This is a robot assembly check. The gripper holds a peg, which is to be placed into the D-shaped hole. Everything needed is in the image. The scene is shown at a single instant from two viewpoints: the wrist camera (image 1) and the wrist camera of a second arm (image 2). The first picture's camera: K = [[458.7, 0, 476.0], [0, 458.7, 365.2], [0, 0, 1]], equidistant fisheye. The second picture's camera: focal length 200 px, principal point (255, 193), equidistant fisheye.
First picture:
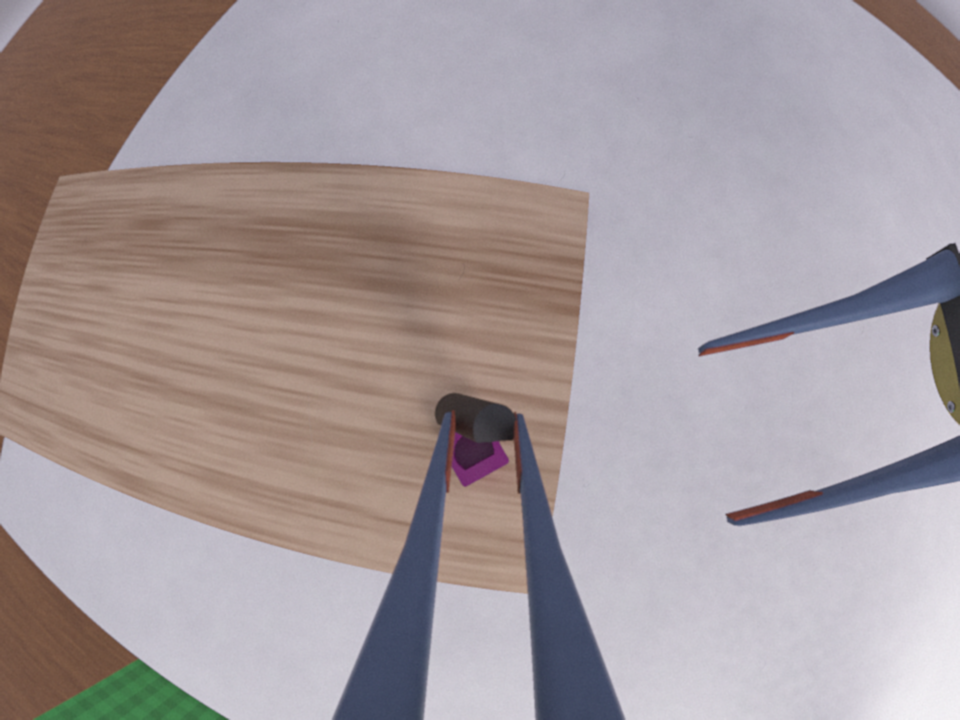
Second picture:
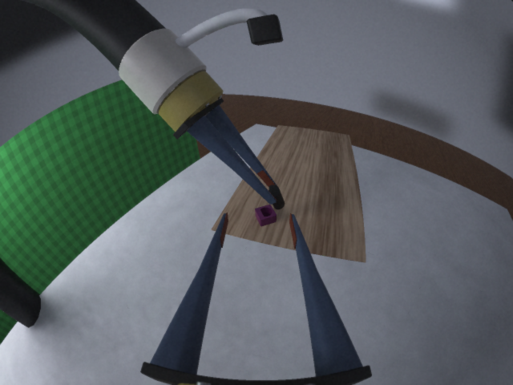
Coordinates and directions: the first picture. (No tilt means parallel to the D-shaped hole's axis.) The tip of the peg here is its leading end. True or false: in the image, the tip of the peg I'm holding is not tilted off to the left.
False
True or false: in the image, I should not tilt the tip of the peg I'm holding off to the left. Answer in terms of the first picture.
True
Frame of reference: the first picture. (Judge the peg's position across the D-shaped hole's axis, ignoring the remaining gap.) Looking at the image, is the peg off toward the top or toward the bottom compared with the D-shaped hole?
It's off toward the top of the image.
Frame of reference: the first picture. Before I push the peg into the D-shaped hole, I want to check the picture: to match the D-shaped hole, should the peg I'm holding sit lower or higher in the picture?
lower
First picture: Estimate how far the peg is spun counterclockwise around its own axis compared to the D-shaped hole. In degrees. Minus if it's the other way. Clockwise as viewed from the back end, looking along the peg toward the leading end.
-30
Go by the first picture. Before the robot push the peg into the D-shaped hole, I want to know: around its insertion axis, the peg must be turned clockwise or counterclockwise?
Counterclockwise
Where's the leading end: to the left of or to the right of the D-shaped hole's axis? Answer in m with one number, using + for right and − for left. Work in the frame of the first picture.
-0.0084
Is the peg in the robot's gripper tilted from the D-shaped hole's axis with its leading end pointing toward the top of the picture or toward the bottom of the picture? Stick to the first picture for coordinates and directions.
up
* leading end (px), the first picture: (453, 412)
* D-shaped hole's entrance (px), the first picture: (474, 451)
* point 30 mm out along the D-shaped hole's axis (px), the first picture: (473, 454)
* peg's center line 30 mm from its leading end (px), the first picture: (485, 424)
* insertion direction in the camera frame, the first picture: [0.00, 0.15, 0.99]
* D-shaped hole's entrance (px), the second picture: (265, 211)
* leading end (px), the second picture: (278, 203)
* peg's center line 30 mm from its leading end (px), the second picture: (274, 194)
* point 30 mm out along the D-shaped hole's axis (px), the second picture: (265, 194)
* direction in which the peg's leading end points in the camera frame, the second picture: [0.29, 0.43, 0.85]
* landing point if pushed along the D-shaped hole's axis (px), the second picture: (278, 208)
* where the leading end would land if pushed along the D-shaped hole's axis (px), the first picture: (454, 413)
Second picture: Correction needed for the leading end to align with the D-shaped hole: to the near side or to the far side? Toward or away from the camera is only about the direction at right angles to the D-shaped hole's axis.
near side
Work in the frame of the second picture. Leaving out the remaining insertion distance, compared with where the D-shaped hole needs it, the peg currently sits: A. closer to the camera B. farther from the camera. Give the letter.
B
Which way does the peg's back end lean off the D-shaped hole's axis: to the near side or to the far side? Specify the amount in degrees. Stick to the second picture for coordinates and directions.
near side, 24°
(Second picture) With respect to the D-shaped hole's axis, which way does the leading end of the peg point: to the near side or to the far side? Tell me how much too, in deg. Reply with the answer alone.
far side, 24°
